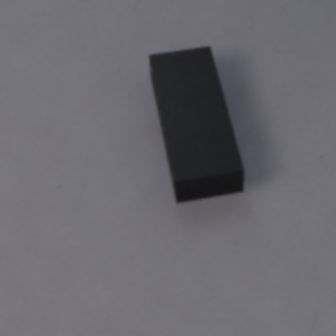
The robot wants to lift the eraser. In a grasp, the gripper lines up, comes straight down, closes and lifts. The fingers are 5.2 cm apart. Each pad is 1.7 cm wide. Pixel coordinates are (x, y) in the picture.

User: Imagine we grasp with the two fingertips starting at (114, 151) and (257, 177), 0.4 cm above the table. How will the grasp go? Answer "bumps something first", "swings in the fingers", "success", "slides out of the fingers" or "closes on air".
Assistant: success
